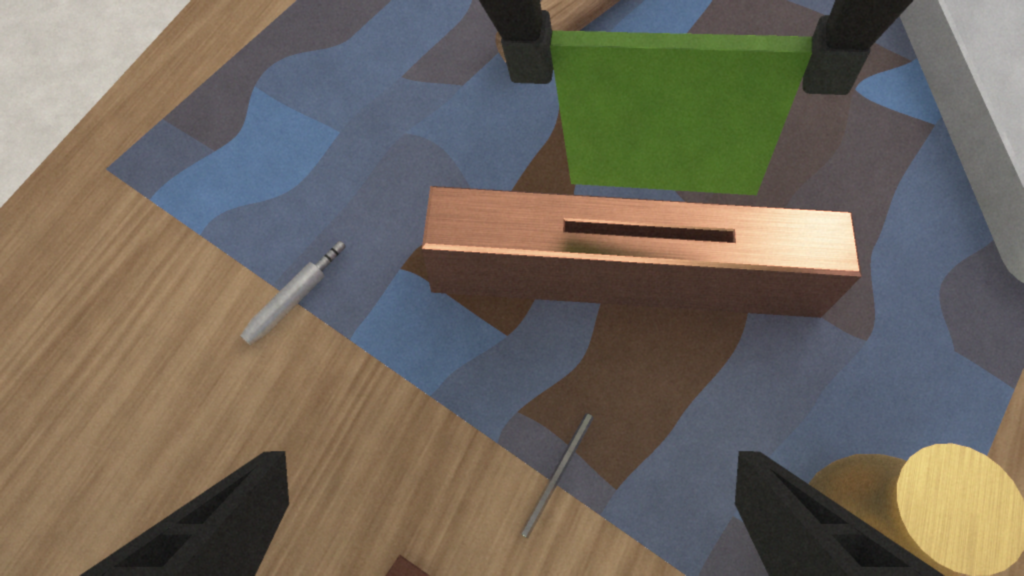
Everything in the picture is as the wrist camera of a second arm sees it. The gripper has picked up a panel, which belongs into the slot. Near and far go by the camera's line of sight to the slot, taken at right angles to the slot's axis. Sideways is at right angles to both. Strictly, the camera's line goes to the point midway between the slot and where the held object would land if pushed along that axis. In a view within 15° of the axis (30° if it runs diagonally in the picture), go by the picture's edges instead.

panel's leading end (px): (662, 183)
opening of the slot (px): (649, 230)
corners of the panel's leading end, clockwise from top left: (572, 172), (756, 183), (756, 195), (571, 184)
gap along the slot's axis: 22.7 mm
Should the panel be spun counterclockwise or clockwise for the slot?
Counterclockwise
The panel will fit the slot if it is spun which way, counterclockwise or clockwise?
counterclockwise
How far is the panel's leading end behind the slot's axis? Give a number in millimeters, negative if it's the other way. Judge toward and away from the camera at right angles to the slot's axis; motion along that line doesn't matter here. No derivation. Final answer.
3.4
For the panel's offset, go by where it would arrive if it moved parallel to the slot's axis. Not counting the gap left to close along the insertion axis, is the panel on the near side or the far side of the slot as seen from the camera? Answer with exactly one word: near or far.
far
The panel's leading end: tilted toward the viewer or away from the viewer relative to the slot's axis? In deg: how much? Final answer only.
away, 10 deg
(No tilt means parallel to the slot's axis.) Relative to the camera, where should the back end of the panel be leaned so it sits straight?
Away from the camera
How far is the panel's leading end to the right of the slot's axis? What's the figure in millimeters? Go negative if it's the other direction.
-1.0
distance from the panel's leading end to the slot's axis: 3.5 mm
